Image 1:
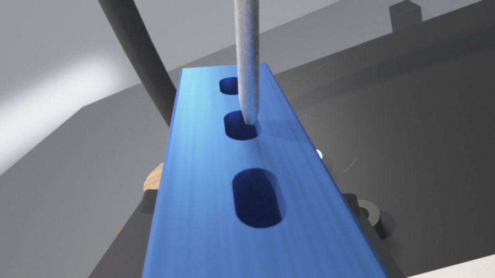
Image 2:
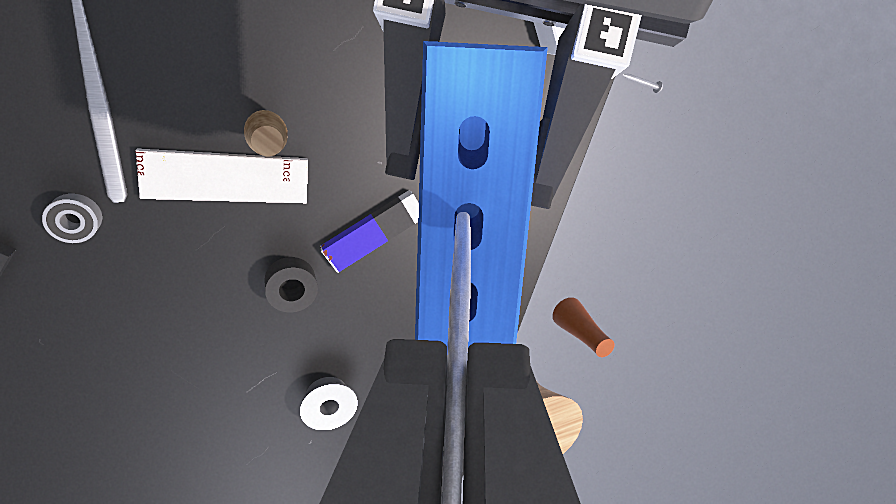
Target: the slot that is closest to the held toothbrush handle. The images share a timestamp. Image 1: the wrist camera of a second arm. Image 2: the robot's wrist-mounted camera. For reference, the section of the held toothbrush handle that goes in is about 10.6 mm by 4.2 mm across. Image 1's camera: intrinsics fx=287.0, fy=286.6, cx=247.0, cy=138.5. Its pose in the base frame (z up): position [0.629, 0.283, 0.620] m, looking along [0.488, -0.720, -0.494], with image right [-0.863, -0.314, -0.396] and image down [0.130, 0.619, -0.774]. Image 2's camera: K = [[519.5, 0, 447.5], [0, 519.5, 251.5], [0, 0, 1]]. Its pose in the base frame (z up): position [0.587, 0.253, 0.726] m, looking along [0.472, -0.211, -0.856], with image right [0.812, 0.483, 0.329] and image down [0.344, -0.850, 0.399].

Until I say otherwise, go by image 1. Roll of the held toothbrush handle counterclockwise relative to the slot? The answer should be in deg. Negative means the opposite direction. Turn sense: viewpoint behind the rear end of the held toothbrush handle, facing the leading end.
0
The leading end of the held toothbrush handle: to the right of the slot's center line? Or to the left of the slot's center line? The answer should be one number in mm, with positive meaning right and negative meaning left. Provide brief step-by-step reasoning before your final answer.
Leading end at [249, 118], slot at [241, 124]
Gap along the axis ≈ 2.3 mm
Pushed straight in, it lands at [249, 126]
Its miss has a component of 7.5 px right
Scale that way ≈ 3.91 px/mm
Offset = 7.5 / 3.91 = 1.9 mm
So: 1.9
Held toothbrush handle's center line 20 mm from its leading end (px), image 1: [246, 35]
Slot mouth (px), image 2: [468, 227]
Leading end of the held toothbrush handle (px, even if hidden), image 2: [462, 224]
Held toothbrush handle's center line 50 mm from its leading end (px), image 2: [459, 294]
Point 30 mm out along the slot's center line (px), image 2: [468, 262]
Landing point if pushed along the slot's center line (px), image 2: [462, 222]
